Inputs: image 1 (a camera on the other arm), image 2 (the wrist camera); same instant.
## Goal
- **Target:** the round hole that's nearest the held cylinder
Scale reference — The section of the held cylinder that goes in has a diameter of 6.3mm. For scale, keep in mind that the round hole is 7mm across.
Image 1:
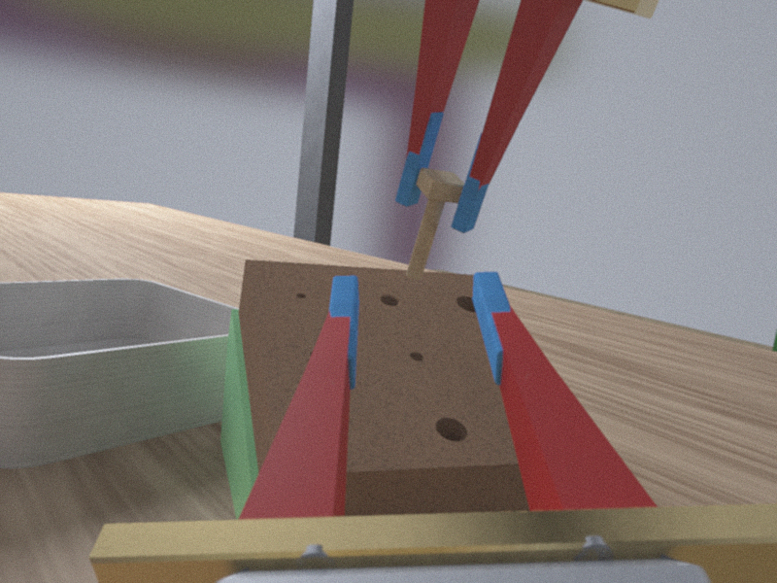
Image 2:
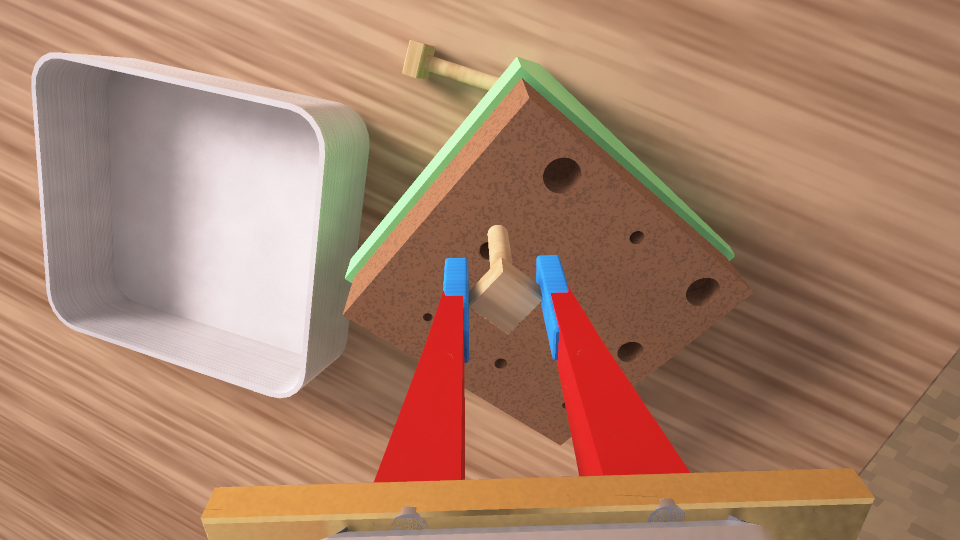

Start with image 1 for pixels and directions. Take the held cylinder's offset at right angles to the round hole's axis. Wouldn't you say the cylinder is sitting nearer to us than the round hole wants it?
No
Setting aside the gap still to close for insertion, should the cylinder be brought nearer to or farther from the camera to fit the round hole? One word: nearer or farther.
nearer
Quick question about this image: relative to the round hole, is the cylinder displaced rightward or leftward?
It's displaced rightward.
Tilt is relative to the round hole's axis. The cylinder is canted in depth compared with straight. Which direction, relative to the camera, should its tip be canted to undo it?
Away from the camera
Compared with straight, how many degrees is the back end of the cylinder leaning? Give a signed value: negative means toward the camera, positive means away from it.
+3°
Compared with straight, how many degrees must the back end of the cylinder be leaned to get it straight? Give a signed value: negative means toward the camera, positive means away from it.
-3°
